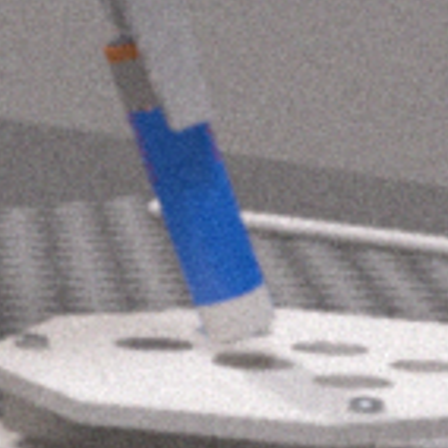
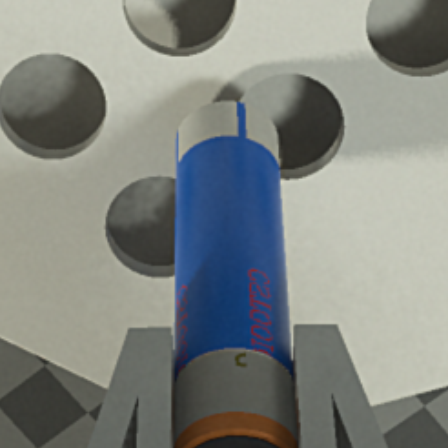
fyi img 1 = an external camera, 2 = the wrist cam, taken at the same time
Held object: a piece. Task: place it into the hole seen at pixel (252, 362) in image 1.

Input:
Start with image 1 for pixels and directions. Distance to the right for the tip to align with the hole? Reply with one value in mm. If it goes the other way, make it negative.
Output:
1.4
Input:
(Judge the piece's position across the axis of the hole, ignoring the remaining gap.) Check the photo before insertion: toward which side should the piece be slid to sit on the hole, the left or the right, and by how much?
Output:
The right, 1.4 mm
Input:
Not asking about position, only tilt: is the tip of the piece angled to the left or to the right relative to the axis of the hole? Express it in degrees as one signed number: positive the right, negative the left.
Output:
20
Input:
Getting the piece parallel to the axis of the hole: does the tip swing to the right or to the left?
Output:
Left
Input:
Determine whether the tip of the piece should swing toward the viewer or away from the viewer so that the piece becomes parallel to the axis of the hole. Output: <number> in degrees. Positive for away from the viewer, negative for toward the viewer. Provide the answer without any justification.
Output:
-4
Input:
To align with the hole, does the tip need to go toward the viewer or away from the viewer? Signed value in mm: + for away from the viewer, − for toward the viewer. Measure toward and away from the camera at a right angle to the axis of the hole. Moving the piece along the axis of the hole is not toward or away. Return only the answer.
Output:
-6.3
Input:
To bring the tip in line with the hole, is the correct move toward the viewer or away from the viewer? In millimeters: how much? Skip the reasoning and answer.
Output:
Toward, 6.3 mm
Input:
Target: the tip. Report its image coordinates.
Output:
(243, 331)
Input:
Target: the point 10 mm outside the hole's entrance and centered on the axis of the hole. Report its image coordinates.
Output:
(254, 292)
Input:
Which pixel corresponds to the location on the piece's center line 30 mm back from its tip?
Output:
(172, 131)
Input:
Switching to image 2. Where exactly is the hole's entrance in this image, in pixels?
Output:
(288, 127)
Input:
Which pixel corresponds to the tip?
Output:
(226, 138)
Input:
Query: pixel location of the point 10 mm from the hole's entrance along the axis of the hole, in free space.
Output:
(293, 158)
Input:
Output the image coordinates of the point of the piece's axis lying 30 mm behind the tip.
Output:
(233, 350)
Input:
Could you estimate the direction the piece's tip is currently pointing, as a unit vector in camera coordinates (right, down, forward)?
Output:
[0.05, -0.62, 0.78]
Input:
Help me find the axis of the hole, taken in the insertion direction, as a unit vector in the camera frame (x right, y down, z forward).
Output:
[0.07, -0.30, 0.95]
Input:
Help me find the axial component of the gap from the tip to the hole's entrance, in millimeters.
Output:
3.3 mm
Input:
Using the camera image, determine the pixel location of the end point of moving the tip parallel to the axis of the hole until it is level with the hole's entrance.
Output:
(226, 128)
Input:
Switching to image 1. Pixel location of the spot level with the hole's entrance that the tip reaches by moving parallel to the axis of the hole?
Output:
(242, 354)
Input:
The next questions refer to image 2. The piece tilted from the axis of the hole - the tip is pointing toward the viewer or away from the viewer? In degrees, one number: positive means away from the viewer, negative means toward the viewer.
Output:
-21
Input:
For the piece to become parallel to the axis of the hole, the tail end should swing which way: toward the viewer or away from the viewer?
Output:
Toward
